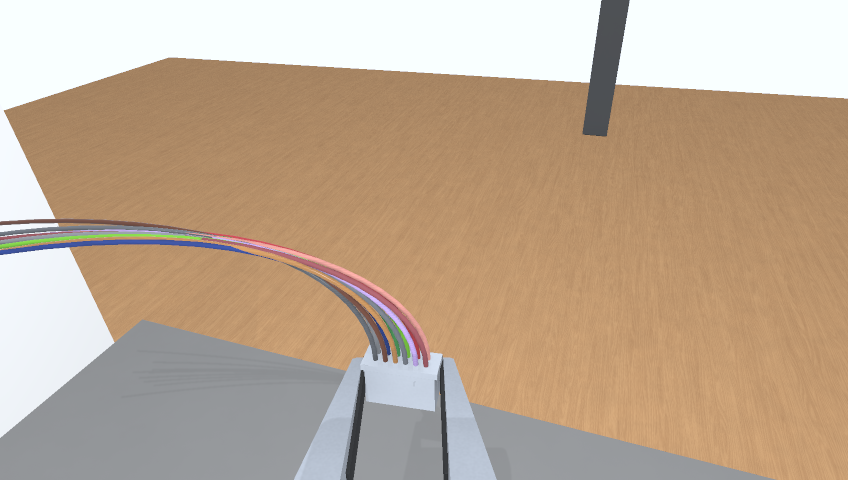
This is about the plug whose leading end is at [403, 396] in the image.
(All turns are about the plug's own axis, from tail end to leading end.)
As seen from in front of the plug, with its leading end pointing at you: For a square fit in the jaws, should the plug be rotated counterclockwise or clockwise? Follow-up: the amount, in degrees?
clockwise, 12°

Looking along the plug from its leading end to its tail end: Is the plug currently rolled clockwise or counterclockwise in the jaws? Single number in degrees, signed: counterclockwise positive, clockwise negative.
12
